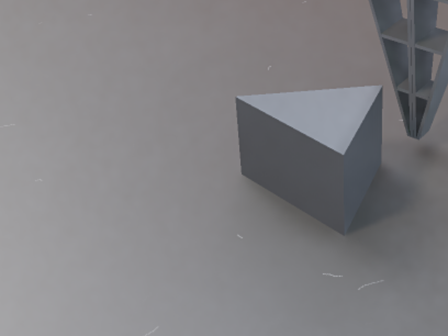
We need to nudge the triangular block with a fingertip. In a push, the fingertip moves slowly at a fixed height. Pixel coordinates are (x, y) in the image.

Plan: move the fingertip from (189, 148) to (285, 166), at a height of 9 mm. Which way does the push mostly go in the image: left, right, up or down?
right

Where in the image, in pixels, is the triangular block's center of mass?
(321, 151)

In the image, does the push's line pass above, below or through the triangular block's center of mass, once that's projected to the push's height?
Through it

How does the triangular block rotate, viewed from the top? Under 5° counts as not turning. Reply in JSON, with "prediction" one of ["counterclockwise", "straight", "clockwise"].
{"prediction": "straight"}
